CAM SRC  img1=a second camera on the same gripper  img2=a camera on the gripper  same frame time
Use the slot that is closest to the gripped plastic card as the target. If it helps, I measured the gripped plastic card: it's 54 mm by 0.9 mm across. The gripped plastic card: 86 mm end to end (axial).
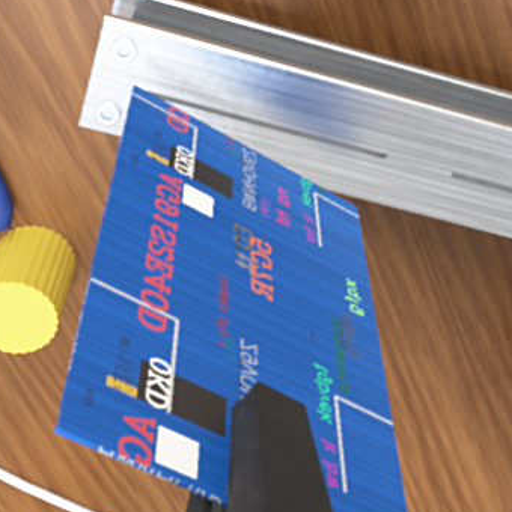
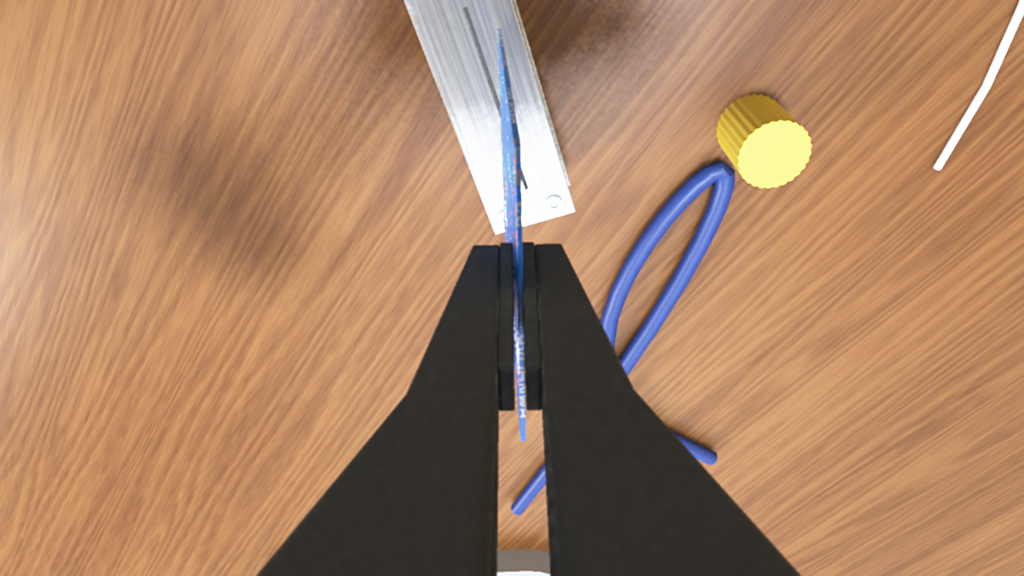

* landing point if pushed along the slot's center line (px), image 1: (249, 120)

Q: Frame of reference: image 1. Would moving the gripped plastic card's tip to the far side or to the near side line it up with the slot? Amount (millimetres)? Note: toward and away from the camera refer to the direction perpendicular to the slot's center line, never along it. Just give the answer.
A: 1.1 mm to the far side

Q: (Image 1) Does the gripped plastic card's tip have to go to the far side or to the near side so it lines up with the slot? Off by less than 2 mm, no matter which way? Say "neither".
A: neither
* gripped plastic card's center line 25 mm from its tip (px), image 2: (506, 169)
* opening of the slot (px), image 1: (267, 125)

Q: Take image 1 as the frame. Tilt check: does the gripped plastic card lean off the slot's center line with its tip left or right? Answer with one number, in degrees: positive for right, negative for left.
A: -1
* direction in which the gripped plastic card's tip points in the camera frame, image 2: [-0.04, -0.52, 0.85]
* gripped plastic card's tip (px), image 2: (502, 135)
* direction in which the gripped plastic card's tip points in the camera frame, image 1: [-0.01, -0.48, 0.88]

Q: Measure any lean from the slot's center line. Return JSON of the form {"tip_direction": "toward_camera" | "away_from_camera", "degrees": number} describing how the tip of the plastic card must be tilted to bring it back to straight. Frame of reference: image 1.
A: {"tip_direction": "away_from_camera", "degrees": 3}

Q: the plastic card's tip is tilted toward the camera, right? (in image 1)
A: yes
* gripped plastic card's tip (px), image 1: (248, 148)
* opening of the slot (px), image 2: (498, 105)

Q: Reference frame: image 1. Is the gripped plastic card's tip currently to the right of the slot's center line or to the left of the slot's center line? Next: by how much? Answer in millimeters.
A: 3.9 mm left
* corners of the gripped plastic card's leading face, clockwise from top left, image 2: (497, 34), (501, 34), (506, 221), (503, 221)
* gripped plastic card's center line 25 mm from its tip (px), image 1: (248, 222)

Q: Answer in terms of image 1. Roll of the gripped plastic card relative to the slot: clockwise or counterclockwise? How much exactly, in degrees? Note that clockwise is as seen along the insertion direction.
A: 17 degrees clockwise

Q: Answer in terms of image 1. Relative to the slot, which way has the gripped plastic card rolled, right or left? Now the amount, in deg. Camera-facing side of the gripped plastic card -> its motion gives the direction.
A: 17 degrees right
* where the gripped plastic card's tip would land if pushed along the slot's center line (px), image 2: (503, 119)
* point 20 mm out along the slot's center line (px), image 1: (267, 171)
